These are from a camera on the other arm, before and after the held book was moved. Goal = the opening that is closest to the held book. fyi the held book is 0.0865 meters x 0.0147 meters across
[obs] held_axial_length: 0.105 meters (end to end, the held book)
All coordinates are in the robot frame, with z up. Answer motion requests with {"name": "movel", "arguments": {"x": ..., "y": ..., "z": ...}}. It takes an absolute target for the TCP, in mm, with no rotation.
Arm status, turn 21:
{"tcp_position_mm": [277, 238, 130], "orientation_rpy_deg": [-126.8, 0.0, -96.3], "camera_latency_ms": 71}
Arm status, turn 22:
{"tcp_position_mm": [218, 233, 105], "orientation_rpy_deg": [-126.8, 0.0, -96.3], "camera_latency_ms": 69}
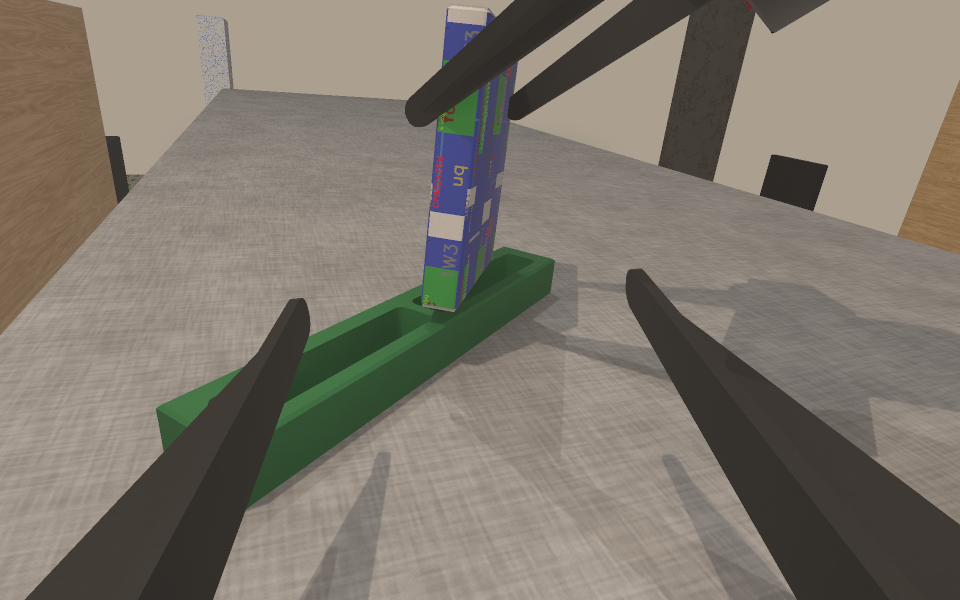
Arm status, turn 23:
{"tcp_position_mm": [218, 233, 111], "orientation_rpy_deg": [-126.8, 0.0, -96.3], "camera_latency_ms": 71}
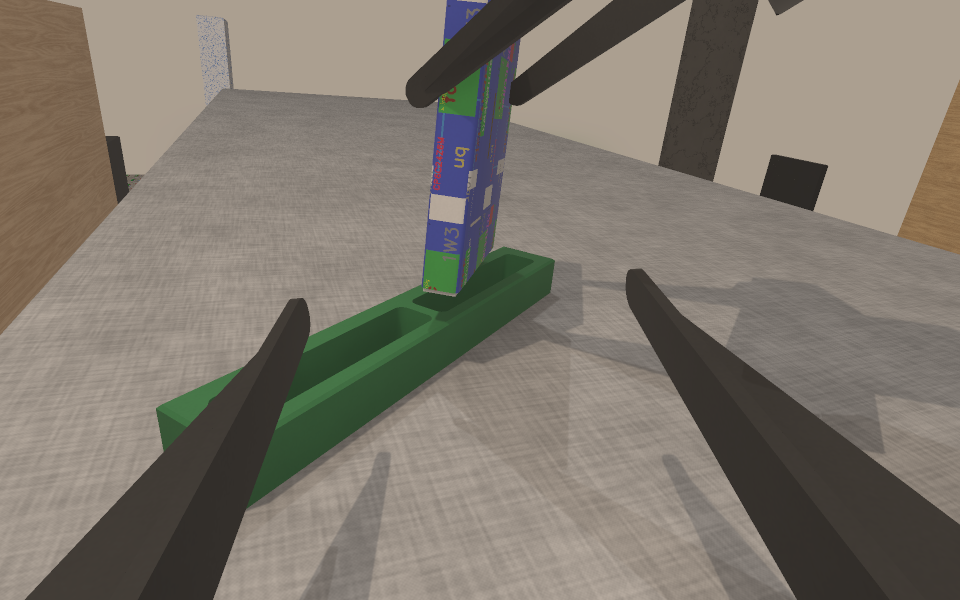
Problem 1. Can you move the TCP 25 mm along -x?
{"name": "movel", "arguments": {"x": 193, "y": 233, "z": 111}}
